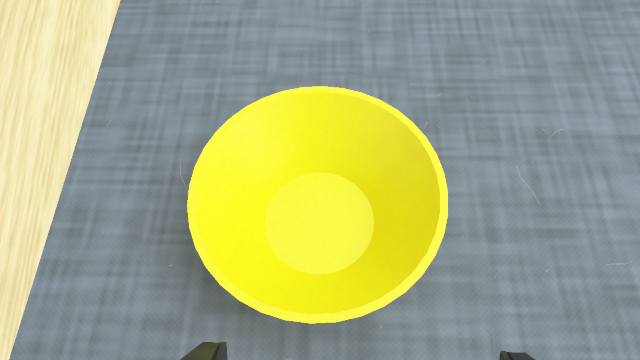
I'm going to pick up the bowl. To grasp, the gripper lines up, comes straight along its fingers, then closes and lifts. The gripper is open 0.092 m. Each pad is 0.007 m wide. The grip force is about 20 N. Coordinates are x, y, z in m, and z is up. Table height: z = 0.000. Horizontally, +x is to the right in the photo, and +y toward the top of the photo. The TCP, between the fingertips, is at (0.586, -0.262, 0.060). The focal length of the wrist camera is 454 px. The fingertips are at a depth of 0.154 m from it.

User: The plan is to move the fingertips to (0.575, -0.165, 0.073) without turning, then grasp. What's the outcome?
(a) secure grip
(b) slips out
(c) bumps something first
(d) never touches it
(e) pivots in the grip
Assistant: d
